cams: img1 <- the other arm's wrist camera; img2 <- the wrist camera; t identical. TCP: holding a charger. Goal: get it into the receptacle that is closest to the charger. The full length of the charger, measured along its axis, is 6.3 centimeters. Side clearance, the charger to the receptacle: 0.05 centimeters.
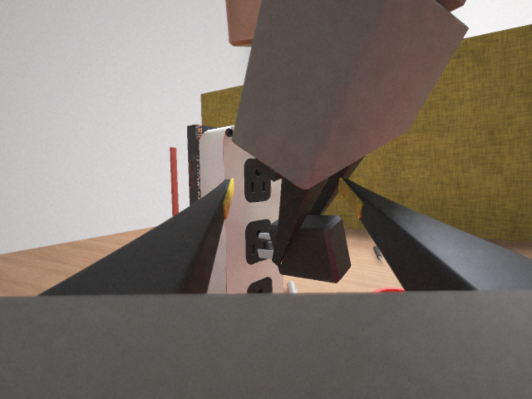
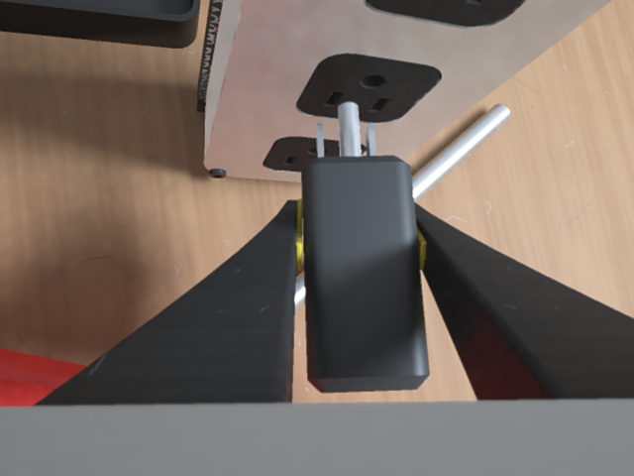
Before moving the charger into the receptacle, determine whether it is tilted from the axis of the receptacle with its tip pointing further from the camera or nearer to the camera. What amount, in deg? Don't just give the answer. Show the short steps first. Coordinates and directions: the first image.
If it were straight, the charger would be seen about 50° from end-on
It's seen about 49° from end-on
Its rear end leans 50 - 49 = 1° nearer to the camera, so its tip points further from the camera
=> further, 1°
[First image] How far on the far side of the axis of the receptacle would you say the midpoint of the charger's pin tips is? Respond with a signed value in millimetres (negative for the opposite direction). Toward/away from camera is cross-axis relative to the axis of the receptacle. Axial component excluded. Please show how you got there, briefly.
The first image: tip at (262, 243), receptacle at (259, 241)
The second image: tip at (345, 118), receptacle at (364, 93)
Let g be the gap along the axis, d the offset away from the first image's camera, and s the offset downward in the first image
s ≈ 1.0 mm
In the first image it looks 2.3 mm out along the axis: 0.76 g + 0.65 d = 2.3
In the second image it looks -4.7 mm across the axis (right is positive): 0.77 d - 0.63 s = -4.7
Solving: g = 7.5 mm, d = -5.3 mm
=> -5.3
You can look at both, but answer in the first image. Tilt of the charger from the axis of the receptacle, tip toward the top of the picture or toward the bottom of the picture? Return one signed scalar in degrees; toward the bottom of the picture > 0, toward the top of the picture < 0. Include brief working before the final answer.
Tip at (262, 243)
50 mm back along its center line: (321, 247)
If it were straight, that would be at (321, 253)
The difference has a component of 6.0 px toward the top of the picture
At about 1.59 px/mm, that's 6.0 / 1.59 = 3.8 mm
Its rear end leans asin(3.8 / 50) = 4° that way, so its tip points toward the bottom of the picture
=> +4
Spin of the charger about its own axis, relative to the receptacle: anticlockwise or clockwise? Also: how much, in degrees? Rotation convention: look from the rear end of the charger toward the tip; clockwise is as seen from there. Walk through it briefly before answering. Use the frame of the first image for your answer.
Across its tip, its midline runs from (259, 233) to (264, 253)
Matched to the receptacle, that would run from (261, 232) to (262, 254)
So it's rolled about 15° anticlockwise
=> anticlockwise, 15°
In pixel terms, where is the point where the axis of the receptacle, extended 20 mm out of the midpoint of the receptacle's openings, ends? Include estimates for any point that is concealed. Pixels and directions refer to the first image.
(279, 244)
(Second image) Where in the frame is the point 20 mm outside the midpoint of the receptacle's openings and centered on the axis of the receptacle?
(366, 169)
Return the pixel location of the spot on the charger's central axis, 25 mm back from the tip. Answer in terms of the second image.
(351, 216)
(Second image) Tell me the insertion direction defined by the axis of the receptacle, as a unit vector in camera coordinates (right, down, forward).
[-0.01, -0.98, 0.20]
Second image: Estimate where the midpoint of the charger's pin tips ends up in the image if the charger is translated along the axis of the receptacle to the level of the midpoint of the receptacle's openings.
(345, 89)
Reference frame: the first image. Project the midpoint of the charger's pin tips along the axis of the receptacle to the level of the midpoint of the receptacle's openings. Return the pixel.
(254, 241)
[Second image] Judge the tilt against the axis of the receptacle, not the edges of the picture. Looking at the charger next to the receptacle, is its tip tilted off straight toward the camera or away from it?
Its tip is tilted off away from the camera.
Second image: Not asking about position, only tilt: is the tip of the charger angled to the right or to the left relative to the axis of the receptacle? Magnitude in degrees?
left, 2°
